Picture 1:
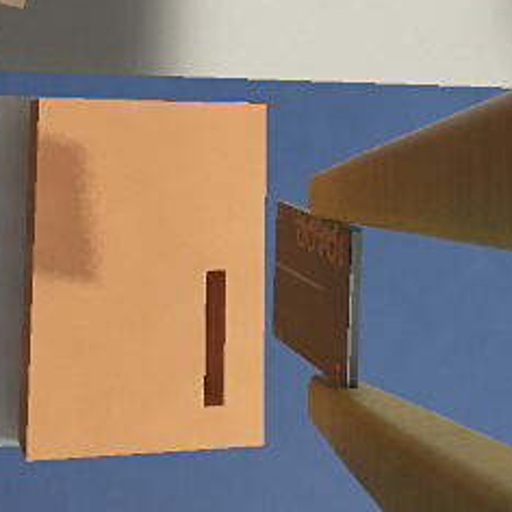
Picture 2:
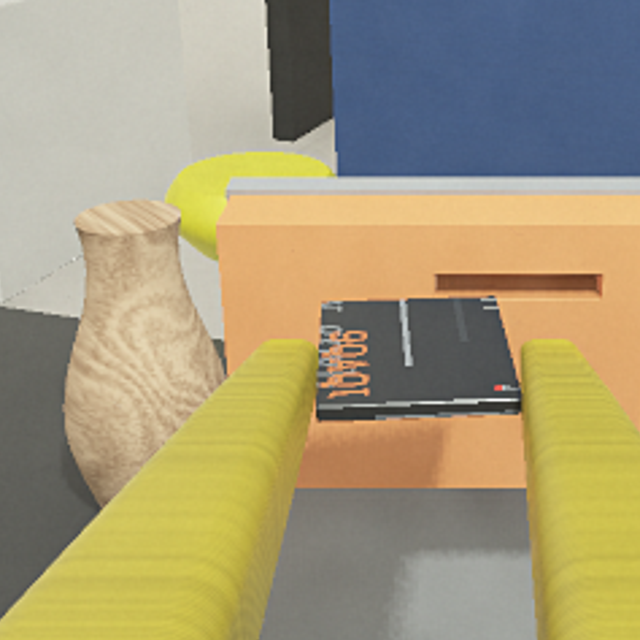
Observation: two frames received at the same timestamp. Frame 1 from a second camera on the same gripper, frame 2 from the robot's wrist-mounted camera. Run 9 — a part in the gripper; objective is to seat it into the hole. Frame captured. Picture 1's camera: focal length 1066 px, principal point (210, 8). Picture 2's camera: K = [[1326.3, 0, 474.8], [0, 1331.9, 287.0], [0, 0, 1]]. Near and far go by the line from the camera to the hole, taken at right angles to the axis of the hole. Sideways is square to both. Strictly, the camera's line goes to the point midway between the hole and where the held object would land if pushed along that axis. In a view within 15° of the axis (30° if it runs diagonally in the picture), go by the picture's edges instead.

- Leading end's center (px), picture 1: (279, 266)
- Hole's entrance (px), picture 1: (214, 337)
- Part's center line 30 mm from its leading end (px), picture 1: (349, 305)
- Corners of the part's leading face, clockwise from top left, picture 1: (276, 200), (287, 200), (282, 333), (271, 334)
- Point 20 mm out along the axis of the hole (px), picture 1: (246, 357)
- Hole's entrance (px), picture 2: (517, 287)
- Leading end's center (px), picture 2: (409, 305)
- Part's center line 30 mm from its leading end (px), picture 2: (419, 403)
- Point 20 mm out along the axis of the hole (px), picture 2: (522, 342)
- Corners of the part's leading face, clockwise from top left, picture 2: (321, 301), (495, 295), (495, 309), (322, 315)
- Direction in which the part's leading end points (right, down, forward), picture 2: [-0.09, -0.37, 0.93]
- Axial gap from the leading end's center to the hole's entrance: 21 mm
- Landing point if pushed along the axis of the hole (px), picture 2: (415, 251)
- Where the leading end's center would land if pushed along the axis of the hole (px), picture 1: (243, 255)
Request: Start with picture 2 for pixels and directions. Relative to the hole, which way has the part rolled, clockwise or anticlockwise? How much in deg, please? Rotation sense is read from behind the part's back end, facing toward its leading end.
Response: 0 degrees
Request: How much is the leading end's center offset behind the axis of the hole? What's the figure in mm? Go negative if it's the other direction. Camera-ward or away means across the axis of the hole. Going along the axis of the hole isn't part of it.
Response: -6
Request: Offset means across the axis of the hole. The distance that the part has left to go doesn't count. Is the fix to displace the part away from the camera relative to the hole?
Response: Yes
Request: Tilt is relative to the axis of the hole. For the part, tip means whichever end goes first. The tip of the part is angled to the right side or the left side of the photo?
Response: It is angled to the left side.
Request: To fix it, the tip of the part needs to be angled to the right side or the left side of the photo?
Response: It needs to be angled to the right side.
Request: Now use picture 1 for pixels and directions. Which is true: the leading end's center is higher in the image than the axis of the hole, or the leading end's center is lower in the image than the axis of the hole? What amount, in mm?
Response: Higher, 17 mm
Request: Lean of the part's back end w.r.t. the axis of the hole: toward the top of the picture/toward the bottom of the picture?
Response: Down
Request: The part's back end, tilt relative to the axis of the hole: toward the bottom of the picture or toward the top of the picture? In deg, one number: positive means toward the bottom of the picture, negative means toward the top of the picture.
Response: 4
